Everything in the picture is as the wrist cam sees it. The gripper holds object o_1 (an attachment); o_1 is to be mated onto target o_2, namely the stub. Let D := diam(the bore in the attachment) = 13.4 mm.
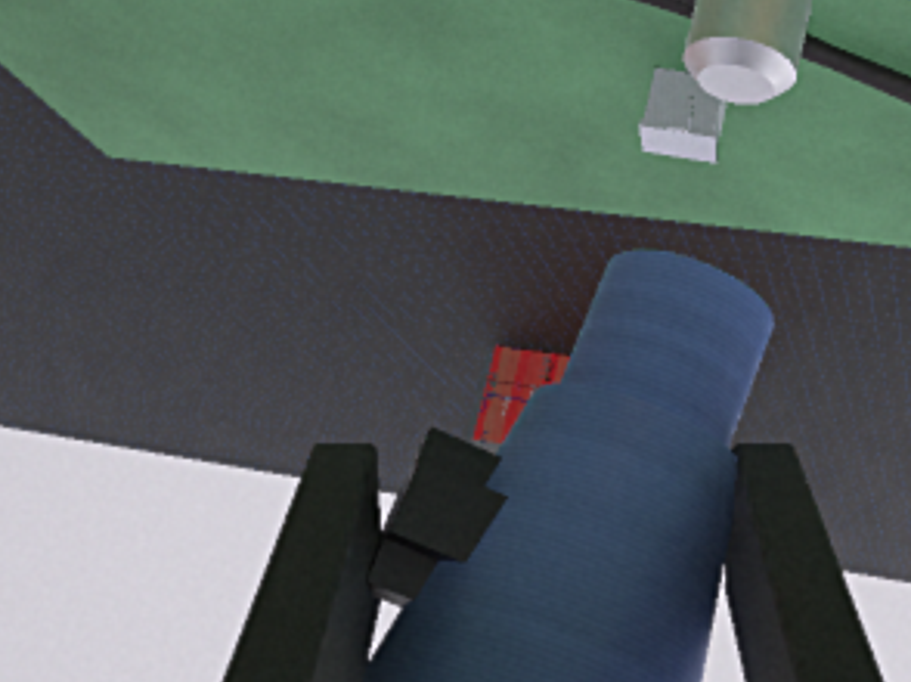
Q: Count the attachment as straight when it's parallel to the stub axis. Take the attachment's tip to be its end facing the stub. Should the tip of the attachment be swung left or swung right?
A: It should be swung left.
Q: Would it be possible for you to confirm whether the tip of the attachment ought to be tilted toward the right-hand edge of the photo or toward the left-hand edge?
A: It ought to be tilted toward the left-hand edge.
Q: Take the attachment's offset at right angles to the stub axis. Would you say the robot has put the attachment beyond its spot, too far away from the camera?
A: No
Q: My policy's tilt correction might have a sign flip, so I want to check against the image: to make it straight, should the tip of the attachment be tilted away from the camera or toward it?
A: The tip should be tilted toward the camera.
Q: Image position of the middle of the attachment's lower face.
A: (690, 295)
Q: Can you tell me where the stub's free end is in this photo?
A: (735, 84)
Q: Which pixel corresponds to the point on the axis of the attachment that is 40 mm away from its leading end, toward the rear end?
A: (550, 657)
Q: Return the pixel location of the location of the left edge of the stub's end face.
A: (697, 76)
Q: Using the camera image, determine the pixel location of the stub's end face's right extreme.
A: (773, 92)
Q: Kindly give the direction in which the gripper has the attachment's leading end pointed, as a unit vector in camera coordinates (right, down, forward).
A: [0.35, -0.90, 0.25]
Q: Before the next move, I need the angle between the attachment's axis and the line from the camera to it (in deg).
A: 67°
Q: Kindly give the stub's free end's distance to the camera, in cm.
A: 17.1 cm
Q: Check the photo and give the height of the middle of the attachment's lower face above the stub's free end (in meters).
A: 0.0251 m
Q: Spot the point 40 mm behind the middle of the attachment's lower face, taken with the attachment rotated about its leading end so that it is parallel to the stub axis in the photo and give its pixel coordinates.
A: (606, 676)
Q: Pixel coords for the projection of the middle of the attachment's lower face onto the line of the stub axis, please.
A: (687, 302)
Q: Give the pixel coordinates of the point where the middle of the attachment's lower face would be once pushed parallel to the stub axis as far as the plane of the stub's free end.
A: (739, 75)
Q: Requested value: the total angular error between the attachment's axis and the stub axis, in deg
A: 9°
